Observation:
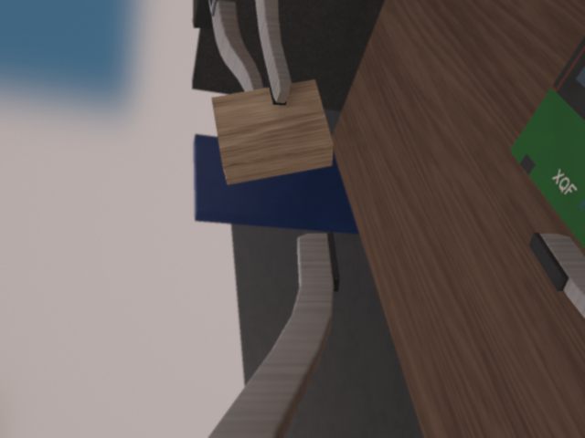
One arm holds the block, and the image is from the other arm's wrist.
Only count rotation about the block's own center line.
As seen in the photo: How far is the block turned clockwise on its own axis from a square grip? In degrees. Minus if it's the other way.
-18

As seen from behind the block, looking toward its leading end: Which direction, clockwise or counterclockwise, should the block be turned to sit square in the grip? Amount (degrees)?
counterclockwise, 18 degrees

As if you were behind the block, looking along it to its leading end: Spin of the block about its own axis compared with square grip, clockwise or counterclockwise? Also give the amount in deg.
clockwise, 18 degrees

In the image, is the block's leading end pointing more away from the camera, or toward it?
toward
